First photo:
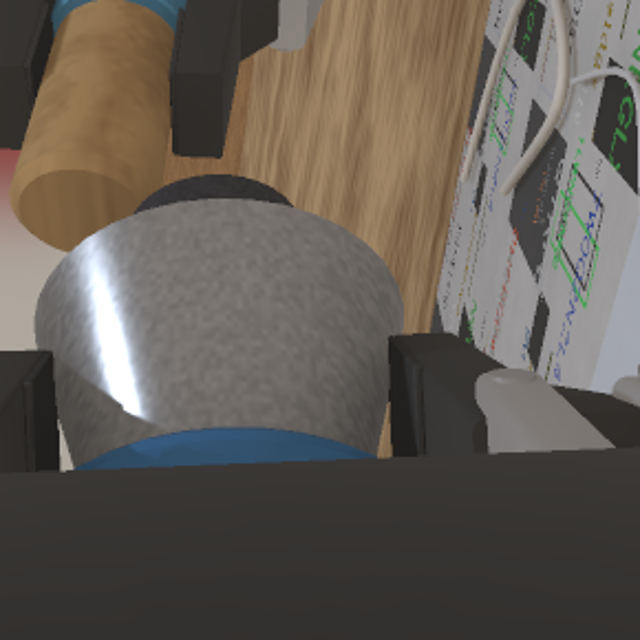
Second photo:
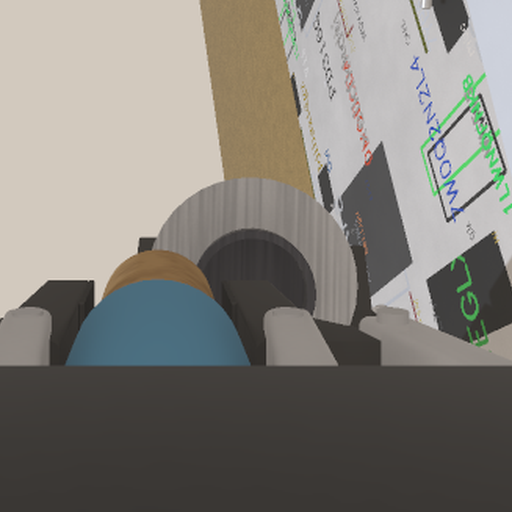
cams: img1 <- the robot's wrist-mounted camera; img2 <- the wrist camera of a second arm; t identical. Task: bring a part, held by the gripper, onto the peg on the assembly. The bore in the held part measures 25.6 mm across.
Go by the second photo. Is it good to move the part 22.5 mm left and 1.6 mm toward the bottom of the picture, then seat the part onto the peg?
No. Swing the part's tail end 5.7° left and 4.0° toward the top of the picture, pivoting on its leading end. Then make that move, and guide it straight on.
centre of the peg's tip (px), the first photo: (81, 214)
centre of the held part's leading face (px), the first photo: (214, 240)
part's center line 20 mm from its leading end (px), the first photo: (219, 335)
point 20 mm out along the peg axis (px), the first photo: (60, 311)
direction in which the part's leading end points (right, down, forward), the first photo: [-0.02, -0.61, 0.79]
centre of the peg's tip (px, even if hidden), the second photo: (157, 302)
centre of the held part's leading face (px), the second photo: (253, 292)
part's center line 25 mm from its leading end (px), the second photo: (250, 279)
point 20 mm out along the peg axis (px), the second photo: (157, 285)
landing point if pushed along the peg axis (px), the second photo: (254, 295)
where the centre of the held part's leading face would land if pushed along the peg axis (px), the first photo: (216, 227)

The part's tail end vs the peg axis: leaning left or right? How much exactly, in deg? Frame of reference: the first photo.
5.0° right

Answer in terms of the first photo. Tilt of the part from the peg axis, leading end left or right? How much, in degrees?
5.0° left

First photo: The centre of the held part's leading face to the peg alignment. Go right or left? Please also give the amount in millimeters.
22.5 mm left

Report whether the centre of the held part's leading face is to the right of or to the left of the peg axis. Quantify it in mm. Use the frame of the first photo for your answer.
22.5 mm right
